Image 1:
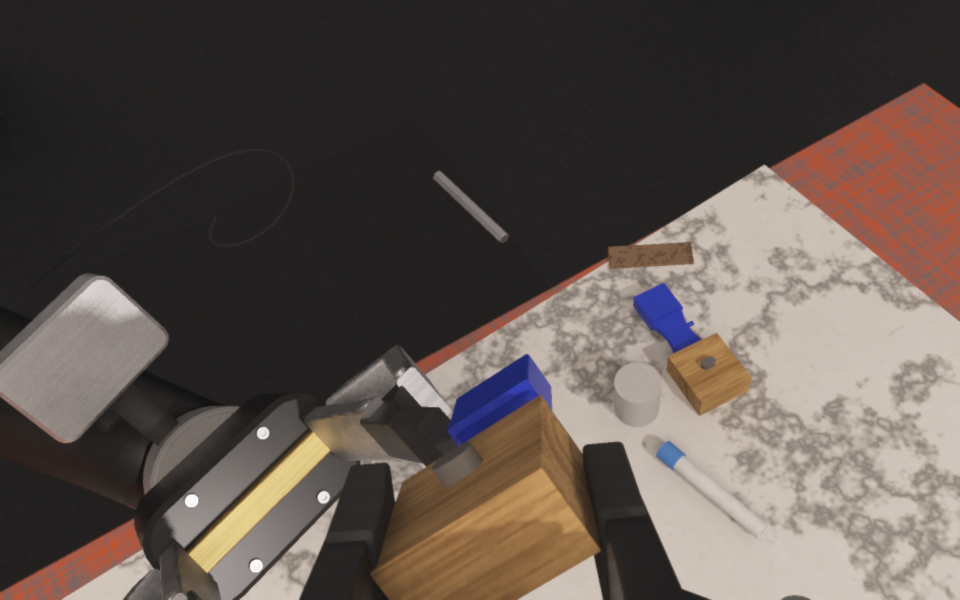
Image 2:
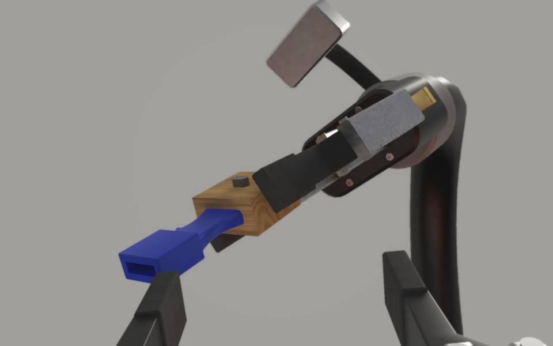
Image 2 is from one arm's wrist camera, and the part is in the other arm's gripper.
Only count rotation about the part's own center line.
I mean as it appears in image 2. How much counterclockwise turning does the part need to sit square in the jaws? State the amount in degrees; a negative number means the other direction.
29

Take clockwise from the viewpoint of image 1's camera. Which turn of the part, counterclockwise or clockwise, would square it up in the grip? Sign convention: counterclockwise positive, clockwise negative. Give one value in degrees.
-29

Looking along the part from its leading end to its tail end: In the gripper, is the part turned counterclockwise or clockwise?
clockwise

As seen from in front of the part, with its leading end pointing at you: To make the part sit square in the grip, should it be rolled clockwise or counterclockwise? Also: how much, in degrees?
29° counterclockwise

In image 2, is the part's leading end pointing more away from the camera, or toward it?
toward
